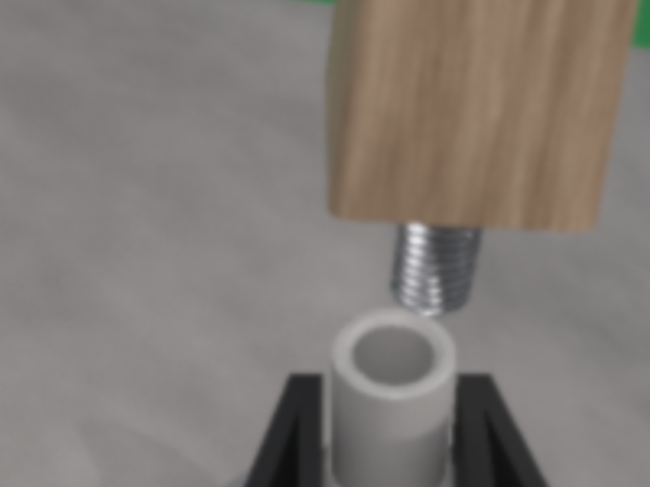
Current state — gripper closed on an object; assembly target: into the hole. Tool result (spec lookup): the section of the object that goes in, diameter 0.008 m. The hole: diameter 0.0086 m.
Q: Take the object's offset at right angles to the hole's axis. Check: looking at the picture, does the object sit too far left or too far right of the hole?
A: Too far right
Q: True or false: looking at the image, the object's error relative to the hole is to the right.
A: True
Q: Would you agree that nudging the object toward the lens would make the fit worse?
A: Yes
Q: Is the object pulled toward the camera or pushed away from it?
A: pulled
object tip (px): [430, 290]
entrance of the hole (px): [393, 349]
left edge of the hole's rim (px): [352, 346]
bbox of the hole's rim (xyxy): [352, 320, 435, 379]
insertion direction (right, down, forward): [0.00, 0.72, 0.69]
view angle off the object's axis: 48 degrees
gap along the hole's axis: 11.1 mm
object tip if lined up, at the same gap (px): [397, 271]
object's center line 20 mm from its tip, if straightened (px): [441, 126]
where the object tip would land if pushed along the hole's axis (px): [424, 367]
